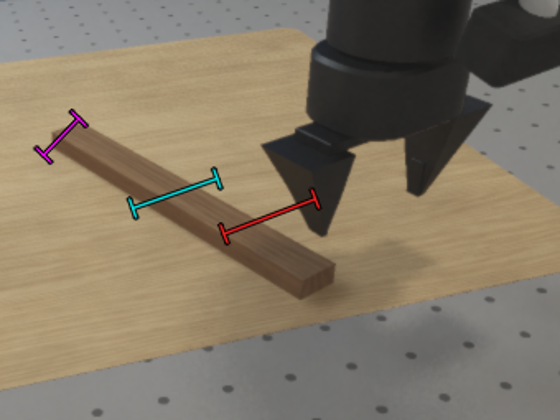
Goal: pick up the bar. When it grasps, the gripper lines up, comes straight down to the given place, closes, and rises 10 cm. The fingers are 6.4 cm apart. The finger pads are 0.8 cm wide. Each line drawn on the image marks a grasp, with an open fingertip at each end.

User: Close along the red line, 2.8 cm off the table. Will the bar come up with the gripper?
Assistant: No.
